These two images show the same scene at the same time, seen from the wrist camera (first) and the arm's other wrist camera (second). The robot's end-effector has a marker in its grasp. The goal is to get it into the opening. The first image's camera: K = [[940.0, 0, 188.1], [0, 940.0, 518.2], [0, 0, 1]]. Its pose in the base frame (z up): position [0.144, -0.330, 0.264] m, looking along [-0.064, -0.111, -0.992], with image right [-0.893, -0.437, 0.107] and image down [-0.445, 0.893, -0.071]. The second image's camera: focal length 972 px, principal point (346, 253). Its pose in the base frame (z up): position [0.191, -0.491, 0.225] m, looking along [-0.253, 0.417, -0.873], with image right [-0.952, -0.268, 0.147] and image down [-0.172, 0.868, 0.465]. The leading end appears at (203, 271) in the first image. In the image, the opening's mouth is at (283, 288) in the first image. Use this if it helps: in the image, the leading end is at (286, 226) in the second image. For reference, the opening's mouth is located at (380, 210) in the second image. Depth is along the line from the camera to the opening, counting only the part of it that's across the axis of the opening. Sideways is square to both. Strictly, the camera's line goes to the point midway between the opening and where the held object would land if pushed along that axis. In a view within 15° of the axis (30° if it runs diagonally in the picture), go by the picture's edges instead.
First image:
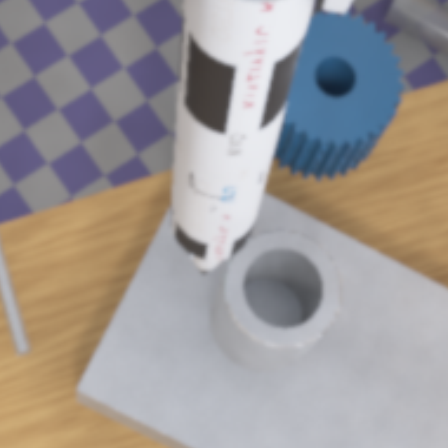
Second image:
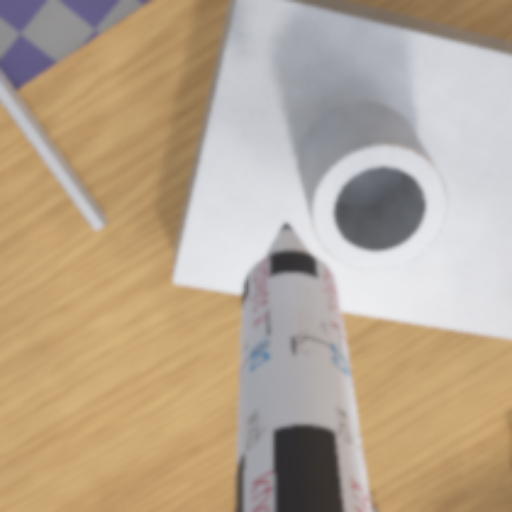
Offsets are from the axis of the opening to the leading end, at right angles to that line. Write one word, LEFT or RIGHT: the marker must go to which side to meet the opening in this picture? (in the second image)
RIGHT

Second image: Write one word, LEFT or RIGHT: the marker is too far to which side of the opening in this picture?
LEFT

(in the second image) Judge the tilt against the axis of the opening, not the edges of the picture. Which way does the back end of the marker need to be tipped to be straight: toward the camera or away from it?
The back end needs to be tipped away from the camera.

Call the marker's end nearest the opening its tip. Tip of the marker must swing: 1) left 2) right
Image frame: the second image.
1

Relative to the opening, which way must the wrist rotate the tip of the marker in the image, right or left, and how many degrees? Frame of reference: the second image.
Left, 3.5 degrees

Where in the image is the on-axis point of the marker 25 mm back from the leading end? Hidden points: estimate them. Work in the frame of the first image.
(210, 227)

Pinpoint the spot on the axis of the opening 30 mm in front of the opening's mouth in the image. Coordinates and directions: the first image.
(312, 243)

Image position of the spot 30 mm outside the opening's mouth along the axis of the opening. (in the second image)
(409, 279)

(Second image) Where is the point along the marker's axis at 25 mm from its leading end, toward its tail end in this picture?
(289, 284)

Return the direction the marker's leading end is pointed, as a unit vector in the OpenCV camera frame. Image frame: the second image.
[-0.08, -0.45, 0.89]

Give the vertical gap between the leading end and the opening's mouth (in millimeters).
2.7

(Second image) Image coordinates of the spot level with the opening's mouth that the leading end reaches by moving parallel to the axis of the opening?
(285, 220)

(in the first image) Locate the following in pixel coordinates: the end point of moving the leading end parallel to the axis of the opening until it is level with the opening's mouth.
(202, 274)
